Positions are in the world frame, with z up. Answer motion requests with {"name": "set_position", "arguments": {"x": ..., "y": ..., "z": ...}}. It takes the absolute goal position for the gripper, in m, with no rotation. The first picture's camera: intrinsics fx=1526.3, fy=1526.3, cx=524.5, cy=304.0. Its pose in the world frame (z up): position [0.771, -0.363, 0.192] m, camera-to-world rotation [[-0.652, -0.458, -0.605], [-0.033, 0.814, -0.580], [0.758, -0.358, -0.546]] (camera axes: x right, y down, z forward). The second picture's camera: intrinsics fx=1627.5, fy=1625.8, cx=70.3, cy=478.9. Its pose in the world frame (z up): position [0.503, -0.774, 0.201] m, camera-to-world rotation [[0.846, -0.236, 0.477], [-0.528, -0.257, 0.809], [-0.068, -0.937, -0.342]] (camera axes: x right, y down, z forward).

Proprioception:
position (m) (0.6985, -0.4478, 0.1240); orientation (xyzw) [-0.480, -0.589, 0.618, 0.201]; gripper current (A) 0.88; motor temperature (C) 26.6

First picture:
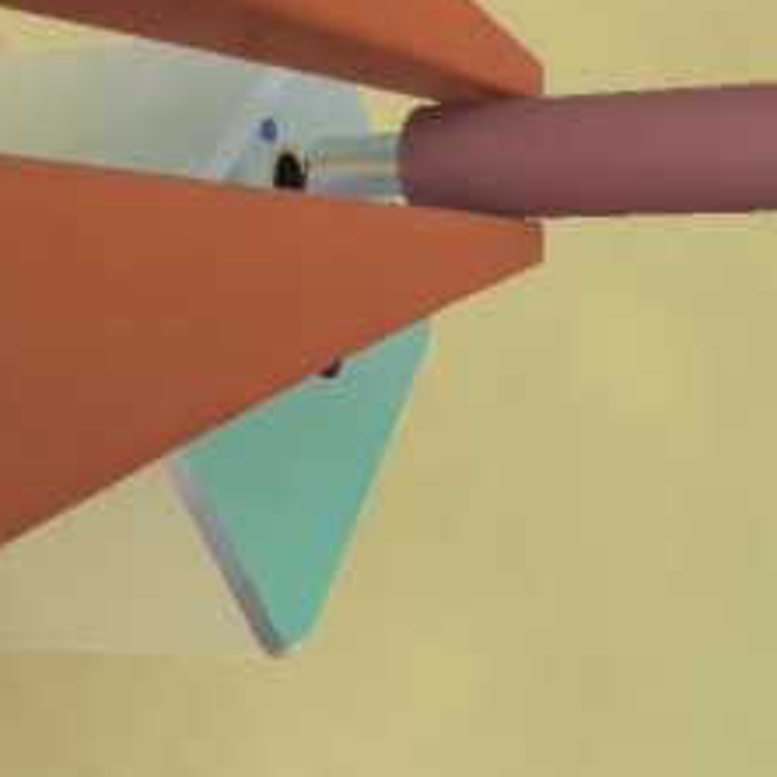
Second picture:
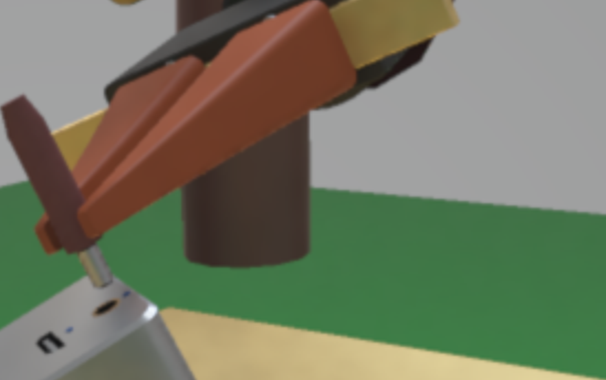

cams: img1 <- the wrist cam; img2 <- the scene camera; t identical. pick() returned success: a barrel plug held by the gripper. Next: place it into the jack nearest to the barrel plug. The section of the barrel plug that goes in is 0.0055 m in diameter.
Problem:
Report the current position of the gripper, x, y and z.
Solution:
(0.6985, -0.4478, 0.1240)
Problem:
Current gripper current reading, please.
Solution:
0.88 A
